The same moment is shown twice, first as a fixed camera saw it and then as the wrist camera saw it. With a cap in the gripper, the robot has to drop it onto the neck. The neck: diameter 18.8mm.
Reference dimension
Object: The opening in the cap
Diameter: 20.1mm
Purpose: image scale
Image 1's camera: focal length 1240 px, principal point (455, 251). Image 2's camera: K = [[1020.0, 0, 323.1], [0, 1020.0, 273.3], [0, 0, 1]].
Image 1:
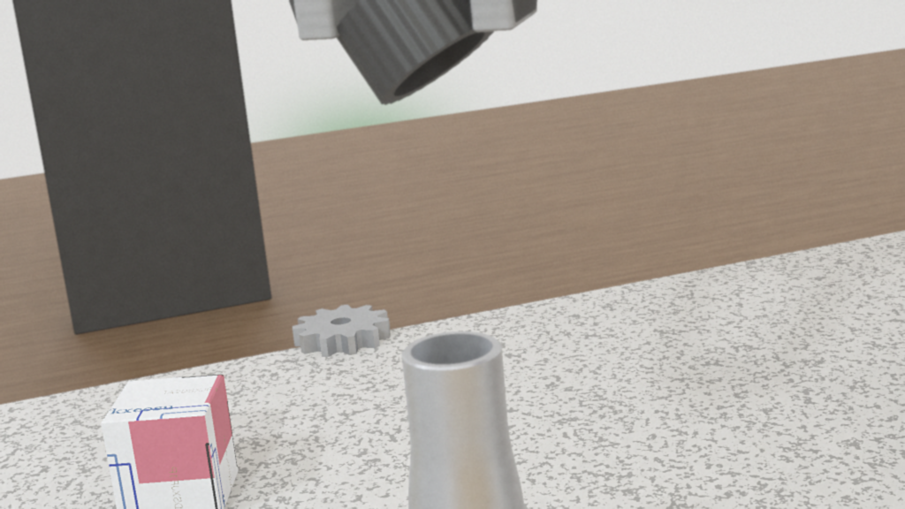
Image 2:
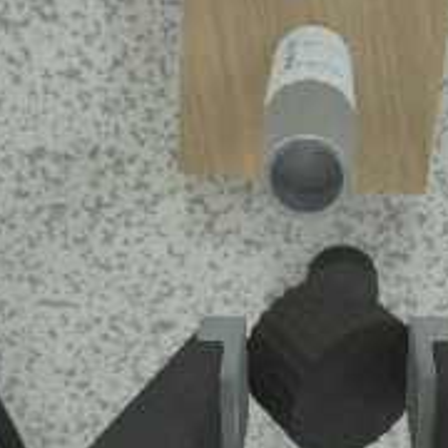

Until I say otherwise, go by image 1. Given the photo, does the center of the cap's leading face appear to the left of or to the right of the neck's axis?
Right

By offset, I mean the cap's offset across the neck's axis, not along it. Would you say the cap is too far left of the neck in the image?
No

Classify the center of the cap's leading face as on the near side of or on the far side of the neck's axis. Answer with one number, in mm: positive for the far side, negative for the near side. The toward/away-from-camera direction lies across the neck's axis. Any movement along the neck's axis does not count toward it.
10.1

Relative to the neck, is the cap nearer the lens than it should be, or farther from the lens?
Farther

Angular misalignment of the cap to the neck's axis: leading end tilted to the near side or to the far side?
Near side

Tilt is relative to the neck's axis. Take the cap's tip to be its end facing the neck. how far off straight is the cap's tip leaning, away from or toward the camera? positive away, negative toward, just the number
-19.6°

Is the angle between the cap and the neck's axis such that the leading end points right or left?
Right

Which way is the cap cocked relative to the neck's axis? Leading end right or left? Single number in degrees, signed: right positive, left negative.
29.0
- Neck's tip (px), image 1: (451, 348)
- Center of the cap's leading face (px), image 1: (439, 64)
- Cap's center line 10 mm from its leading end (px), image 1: (408, 19)
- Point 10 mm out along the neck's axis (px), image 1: (446, 298)
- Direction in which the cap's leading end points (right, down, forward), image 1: [0.56, 0.83, -0.04]
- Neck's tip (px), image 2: (306, 178)
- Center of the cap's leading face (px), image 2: (307, 343)
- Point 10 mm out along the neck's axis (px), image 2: (305, 196)
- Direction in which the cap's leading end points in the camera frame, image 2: [-0.55, -0.46, 0.70]
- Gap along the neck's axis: 51.6 mm
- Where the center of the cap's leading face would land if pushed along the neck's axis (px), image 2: (311, 224)
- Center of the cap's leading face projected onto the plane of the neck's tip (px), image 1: (463, 328)
